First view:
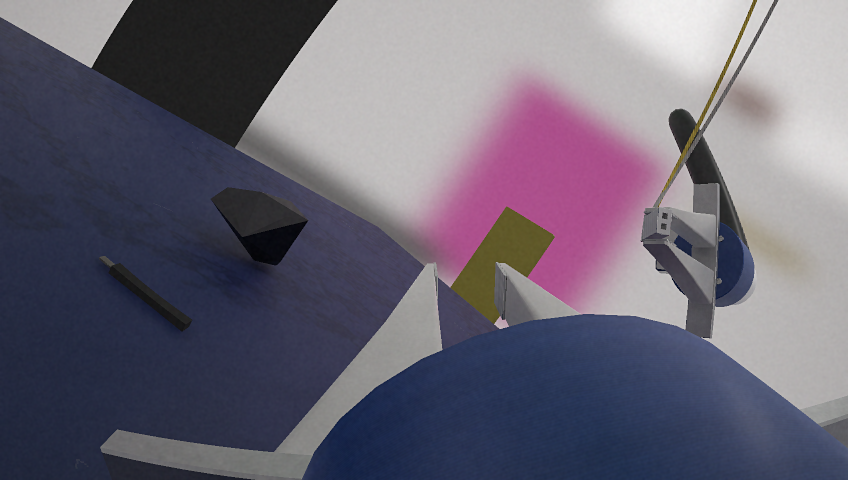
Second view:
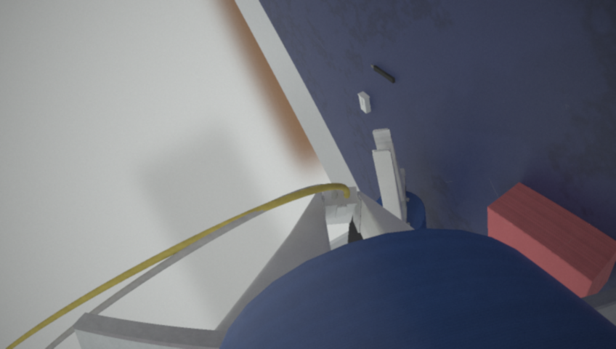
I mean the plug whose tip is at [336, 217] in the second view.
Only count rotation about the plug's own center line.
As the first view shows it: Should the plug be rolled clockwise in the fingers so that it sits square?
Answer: No
